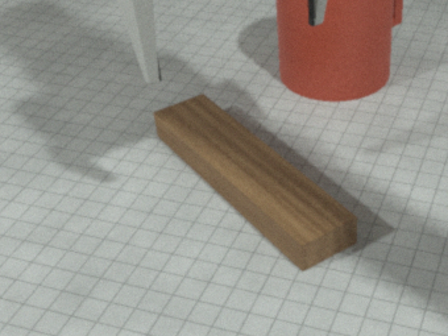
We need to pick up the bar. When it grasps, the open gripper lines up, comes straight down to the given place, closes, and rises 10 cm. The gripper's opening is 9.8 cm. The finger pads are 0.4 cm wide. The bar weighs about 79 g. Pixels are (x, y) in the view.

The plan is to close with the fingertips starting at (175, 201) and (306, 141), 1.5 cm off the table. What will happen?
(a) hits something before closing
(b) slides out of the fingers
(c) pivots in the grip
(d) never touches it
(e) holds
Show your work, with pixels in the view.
Way in: clear.
The fingers overlap it by 0.5 cm from their tips.
Width at the pads: 3.8 cm
Once gripped, the pads press on it head-on.
Weight: about 79 g
Center of mass: (247, 172), 0.2 cm horizontally from the middle of where it's gripped
The pads can hold that.
Answer: e
